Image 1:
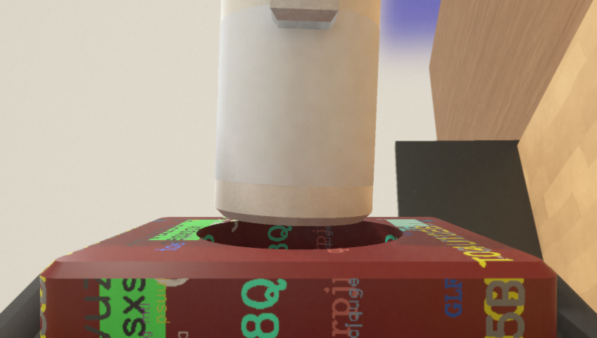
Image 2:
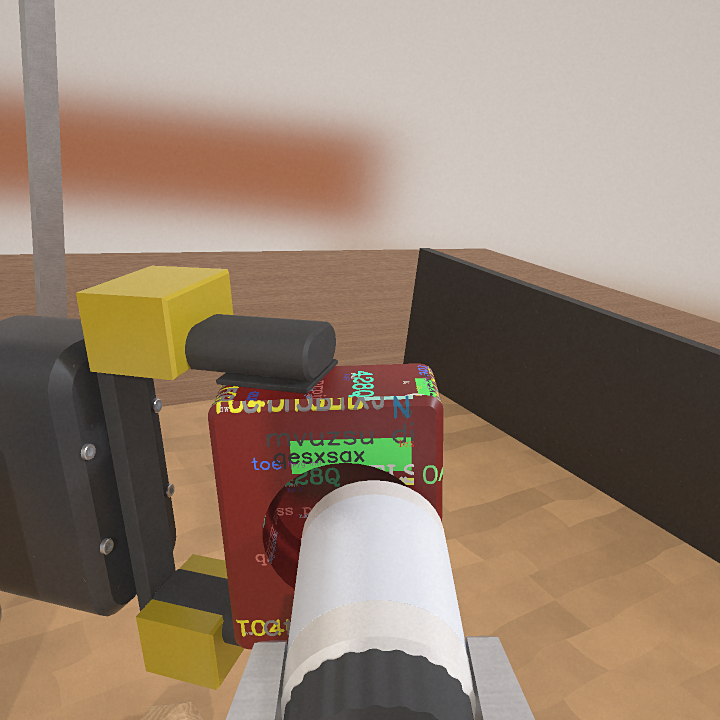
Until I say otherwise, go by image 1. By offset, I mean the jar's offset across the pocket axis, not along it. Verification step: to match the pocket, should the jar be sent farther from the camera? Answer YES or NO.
NO

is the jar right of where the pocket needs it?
no

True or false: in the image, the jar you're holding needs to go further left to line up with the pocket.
False

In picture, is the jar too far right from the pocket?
No

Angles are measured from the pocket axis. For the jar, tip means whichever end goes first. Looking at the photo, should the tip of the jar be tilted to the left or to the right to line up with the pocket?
To the right.

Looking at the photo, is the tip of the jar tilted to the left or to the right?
To the left.

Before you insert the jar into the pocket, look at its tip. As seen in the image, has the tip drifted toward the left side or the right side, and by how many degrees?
The left side, 2 degrees
